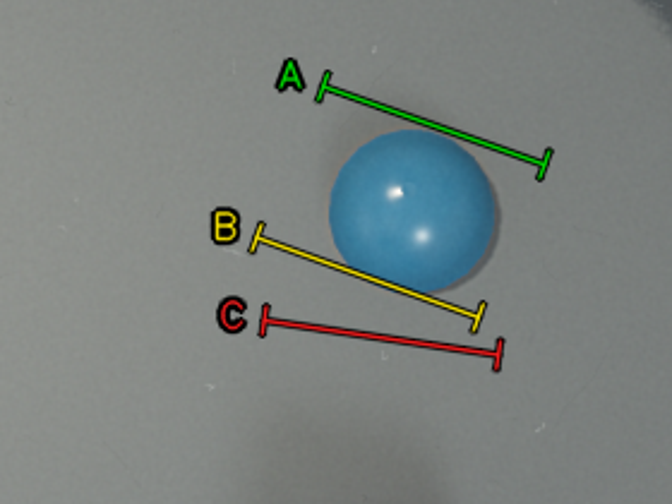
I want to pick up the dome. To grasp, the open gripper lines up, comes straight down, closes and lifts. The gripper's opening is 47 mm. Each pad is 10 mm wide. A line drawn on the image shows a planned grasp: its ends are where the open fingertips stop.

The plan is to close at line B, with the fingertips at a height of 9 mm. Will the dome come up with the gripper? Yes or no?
No
